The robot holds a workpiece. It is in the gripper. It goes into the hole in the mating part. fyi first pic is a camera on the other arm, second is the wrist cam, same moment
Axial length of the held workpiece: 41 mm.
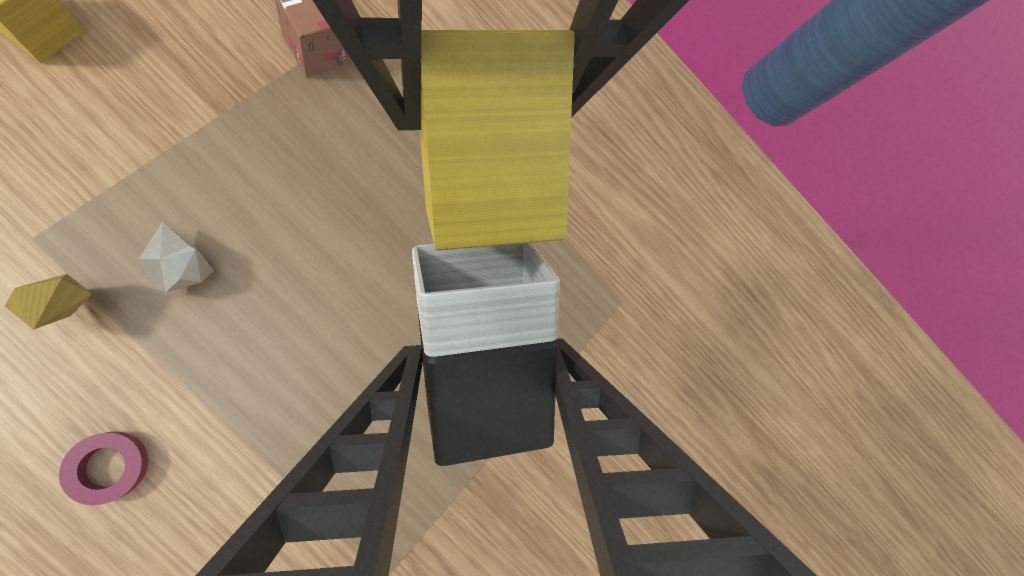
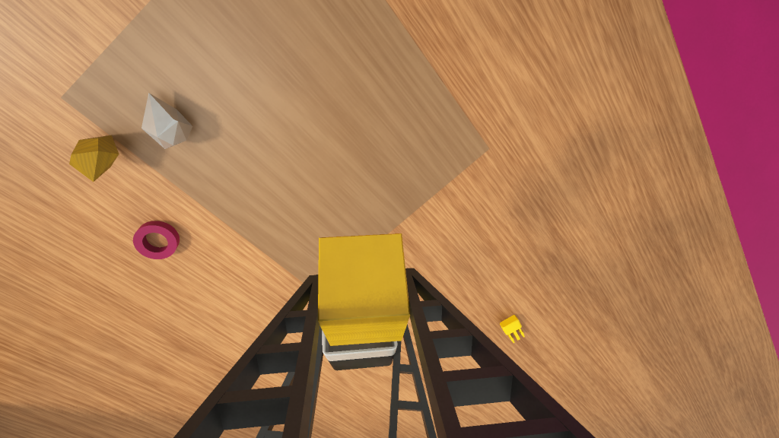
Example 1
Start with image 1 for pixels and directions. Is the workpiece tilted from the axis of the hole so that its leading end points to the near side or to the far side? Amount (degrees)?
0.0°
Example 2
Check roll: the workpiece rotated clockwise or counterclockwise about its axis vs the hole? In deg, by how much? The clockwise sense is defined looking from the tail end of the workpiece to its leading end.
0.8° clockwise
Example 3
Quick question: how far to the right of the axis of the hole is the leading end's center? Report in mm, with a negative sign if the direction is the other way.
+2.7
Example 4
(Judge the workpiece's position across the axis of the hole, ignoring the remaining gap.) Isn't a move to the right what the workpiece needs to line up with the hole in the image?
No
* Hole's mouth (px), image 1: [480, 261]
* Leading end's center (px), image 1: [490, 225]
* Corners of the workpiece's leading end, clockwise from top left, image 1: [428, 213], [531, 206], [563, 240], [437, 250]
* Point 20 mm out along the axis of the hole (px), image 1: [477, 178]
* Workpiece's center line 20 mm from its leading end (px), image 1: [488, 138]
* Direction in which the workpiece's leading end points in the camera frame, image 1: [0.01, 0.91, 0.42]
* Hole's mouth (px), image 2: [358, 315]
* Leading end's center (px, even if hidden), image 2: [364, 308]
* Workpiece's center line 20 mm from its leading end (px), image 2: [363, 293]
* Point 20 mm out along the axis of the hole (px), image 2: [356, 301]
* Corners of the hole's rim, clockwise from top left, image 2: [324, 285], [388, 281], [394, 346], [325, 352]
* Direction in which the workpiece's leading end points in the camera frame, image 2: [-0.04, 0.48, 0.88]
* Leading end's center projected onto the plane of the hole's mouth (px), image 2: [364, 314]
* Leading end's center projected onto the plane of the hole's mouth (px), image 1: [491, 260]
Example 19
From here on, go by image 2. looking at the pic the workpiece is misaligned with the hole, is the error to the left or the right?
to the right
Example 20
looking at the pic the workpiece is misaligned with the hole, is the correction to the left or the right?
to the left
